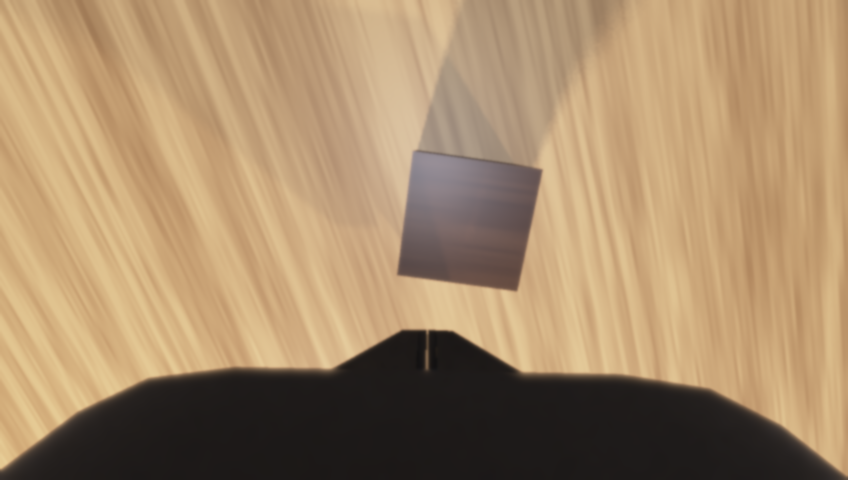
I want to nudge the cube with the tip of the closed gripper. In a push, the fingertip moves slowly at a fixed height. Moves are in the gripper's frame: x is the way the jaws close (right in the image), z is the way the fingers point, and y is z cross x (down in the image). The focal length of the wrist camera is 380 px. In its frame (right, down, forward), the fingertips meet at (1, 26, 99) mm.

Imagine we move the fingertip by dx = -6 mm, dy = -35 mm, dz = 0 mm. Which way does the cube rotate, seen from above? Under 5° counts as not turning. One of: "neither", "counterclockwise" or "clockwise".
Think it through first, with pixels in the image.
The push goes from (427, 341) to (405, 207).
In the image, it goes mostly up.
The center of mass is at (462, 213). Projected to the push's height, it's at (464, 219).
The push's line passes left of the center of mass.
Pushing up, left of the center of mass, turns it clockwise.
Answer: clockwise

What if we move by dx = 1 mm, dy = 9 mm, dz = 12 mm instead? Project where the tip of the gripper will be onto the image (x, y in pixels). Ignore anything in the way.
(429, 348)
